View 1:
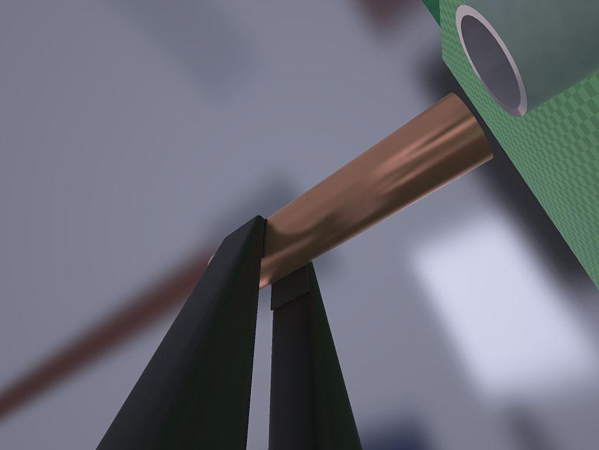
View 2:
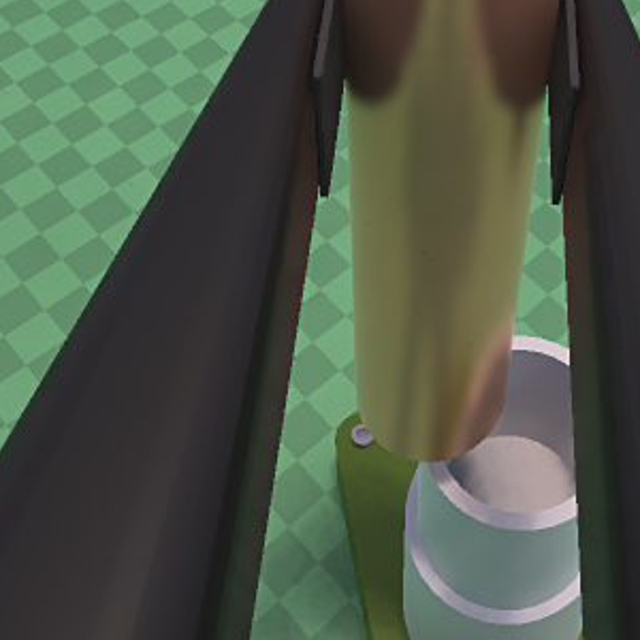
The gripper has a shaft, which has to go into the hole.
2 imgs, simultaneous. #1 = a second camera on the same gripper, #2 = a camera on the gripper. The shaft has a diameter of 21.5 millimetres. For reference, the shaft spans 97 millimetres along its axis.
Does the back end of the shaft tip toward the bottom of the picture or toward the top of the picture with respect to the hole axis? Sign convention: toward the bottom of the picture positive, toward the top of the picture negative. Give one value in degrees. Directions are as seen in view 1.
0
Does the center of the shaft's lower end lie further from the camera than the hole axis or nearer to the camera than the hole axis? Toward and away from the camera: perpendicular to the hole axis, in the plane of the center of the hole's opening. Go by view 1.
further
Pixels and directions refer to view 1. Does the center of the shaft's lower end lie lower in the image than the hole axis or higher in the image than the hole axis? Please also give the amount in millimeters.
lower, 10.8 mm
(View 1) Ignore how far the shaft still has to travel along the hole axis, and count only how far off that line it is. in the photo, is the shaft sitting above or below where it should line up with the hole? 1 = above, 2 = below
2
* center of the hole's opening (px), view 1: [489, 64]
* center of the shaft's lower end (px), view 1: [470, 126]
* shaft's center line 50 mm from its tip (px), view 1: [325, 217]
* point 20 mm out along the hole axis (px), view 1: [412, 116]
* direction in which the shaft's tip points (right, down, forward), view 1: [0.78, -0.49, -0.40]
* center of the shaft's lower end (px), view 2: [431, 388]
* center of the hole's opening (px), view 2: [521, 427]
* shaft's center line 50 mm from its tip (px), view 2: [442, 174]
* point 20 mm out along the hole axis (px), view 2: [532, 357]
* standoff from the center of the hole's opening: 8.6 mm
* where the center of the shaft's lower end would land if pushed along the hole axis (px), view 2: [429, 417]
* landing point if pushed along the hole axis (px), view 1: [502, 106]
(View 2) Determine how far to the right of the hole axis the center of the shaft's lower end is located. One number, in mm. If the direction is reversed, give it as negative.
-13.8
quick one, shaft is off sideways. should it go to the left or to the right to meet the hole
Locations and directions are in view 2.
to the right
